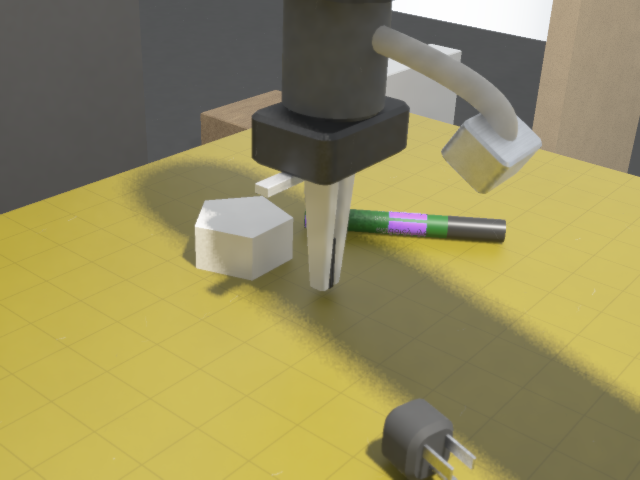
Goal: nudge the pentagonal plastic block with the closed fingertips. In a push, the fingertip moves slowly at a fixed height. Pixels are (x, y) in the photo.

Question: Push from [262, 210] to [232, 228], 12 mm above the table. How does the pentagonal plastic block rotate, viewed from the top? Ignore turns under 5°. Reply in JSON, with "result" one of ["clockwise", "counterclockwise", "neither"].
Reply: {"result": "counterclockwise"}
